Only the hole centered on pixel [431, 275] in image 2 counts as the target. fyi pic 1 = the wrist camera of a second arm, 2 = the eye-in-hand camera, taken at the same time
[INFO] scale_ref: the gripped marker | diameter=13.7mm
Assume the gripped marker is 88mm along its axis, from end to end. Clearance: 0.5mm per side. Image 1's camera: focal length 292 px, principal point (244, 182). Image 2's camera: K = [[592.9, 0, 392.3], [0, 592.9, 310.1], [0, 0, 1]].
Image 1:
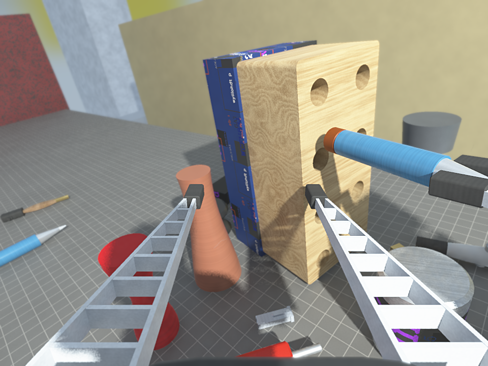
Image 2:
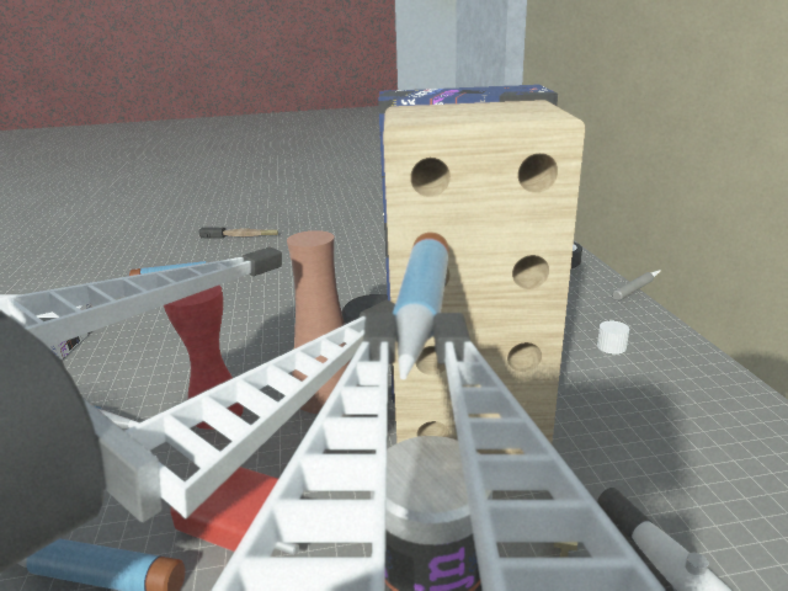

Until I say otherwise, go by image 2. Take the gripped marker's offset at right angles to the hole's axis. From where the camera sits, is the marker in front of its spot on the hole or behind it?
in front

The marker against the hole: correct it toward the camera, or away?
away

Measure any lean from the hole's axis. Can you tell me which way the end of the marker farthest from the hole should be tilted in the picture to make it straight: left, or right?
Right

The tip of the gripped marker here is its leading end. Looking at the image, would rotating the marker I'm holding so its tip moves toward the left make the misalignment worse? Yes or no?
No
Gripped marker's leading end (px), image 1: (331, 139)
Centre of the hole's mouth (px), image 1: (320, 159)
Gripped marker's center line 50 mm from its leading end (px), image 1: (418, 165)
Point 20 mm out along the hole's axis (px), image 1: (350, 168)
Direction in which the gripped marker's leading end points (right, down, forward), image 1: [-0.49, -0.34, 0.80]
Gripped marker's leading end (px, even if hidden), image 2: (431, 248)
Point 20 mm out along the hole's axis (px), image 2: (434, 297)
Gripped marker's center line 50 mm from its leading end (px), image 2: (418, 308)
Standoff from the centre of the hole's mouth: 8 mm
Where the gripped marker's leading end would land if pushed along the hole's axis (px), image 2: (429, 241)
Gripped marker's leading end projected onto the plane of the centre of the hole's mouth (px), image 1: (319, 136)
